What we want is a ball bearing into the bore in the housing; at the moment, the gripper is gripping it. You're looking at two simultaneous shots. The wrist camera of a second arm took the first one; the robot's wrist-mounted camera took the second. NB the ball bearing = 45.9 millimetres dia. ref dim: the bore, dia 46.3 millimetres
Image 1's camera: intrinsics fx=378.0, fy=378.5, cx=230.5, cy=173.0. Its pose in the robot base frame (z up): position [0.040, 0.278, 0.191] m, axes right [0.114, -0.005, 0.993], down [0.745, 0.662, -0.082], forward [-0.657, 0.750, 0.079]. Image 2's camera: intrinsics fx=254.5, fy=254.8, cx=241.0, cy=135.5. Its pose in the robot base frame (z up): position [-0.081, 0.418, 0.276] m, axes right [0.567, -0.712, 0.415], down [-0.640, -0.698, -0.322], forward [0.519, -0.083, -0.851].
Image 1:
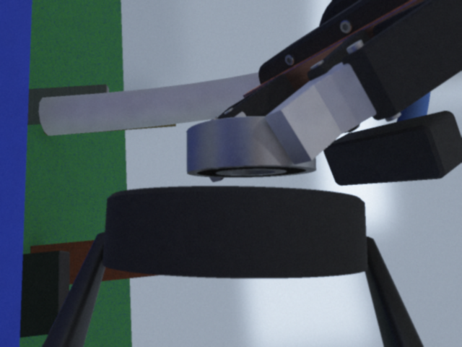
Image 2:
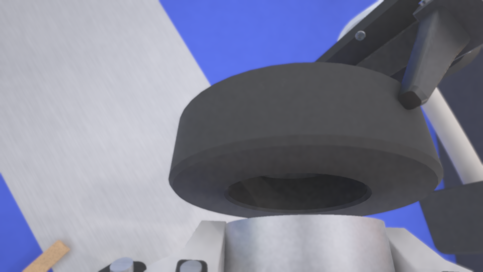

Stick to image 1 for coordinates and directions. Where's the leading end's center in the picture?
(251,172)
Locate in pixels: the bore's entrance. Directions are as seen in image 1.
(236,199)
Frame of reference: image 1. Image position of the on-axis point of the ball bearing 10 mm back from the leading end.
(250,145)
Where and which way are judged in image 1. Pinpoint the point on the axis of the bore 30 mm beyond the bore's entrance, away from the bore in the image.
(238,116)
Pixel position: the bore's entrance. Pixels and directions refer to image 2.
(294,197)
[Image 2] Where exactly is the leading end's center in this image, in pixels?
(300,225)
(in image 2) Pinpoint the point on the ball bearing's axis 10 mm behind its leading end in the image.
(303,262)
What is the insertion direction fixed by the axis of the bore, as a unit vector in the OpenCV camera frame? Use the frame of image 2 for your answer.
[0.04, -0.88, 0.48]
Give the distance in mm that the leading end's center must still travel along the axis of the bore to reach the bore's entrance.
10.0 mm
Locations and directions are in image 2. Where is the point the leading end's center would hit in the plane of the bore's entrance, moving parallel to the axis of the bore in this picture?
(298,193)
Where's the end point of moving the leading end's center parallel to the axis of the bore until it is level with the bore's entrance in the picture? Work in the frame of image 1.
(250,200)
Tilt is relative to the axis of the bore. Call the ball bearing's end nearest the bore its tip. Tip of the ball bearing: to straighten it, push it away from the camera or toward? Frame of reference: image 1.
Toward
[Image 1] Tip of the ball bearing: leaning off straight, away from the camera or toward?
Away
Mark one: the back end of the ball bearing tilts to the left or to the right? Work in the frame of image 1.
left
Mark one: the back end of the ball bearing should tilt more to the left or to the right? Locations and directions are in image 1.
right
